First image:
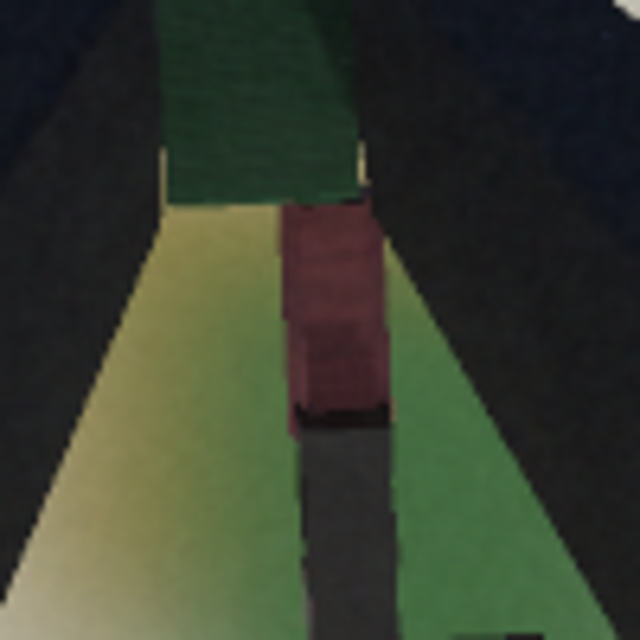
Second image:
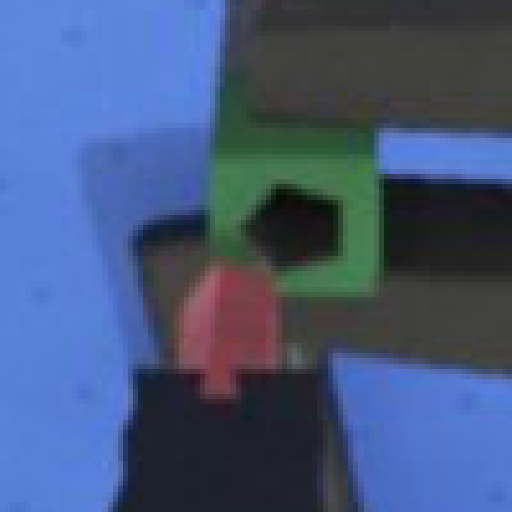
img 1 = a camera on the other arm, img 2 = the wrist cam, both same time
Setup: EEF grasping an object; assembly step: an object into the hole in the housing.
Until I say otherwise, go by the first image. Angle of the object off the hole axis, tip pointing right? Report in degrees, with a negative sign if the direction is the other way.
0.0
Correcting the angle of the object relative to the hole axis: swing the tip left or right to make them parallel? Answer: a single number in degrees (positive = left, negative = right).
0.0
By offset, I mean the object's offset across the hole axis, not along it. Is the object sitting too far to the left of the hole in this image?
No
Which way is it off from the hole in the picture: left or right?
Right
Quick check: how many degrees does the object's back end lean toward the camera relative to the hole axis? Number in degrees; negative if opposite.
0.0
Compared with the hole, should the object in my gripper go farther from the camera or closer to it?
It should go closer to the camera.
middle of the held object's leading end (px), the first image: (330,192)
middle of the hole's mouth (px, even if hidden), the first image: (262,178)
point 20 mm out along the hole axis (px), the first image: (278,481)
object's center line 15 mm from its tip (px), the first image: (341,414)
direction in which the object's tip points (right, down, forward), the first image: [-0.05, -1.00, -0.08]
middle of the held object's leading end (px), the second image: (235,298)
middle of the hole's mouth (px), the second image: (294,229)
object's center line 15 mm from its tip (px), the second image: (227,418)
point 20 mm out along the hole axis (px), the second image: (292,386)
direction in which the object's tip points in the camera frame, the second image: [0.00, -0.30, 0.95]
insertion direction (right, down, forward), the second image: [0.00, -0.30, 0.95]
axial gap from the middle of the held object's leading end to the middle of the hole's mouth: 2 mm
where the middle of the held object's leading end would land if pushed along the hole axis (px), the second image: (236,280)
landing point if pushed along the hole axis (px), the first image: (328,155)
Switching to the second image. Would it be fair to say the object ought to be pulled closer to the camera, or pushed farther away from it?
pulled
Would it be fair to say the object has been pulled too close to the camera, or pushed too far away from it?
pushed
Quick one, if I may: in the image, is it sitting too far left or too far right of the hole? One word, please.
left
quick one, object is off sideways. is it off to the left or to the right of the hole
to the left
